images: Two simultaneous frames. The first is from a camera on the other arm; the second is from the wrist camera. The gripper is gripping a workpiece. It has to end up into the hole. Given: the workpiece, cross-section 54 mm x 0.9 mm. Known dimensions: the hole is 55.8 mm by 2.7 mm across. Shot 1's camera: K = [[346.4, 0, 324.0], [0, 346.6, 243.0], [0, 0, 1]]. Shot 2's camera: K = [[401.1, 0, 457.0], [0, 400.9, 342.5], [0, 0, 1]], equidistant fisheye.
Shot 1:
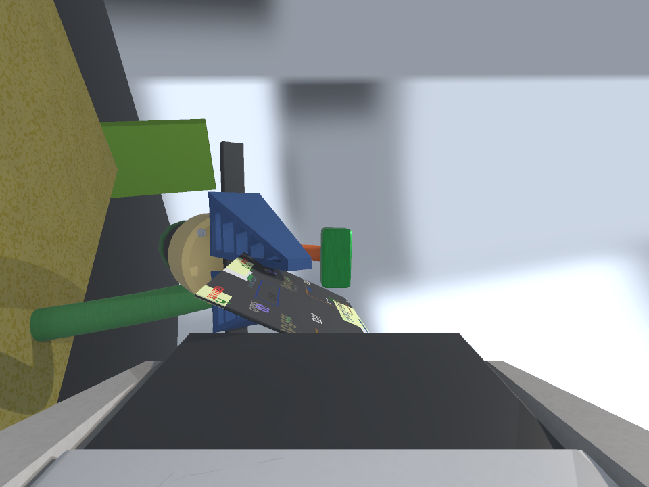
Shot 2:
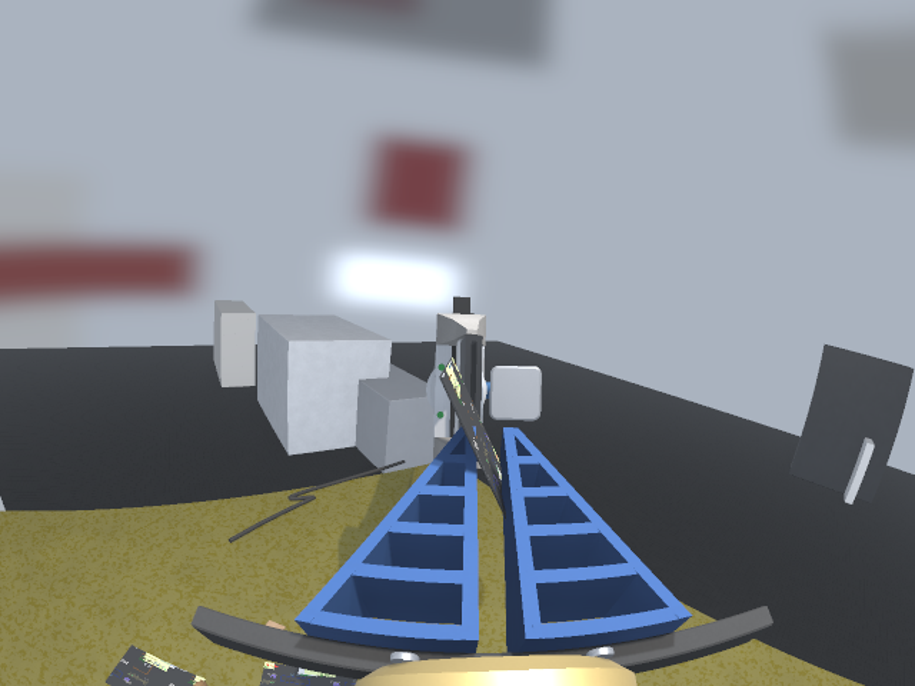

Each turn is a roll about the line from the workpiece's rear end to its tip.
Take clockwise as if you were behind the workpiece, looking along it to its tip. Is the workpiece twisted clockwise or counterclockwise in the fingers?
Counterclockwise

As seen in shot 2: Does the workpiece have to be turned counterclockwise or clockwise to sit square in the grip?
Clockwise
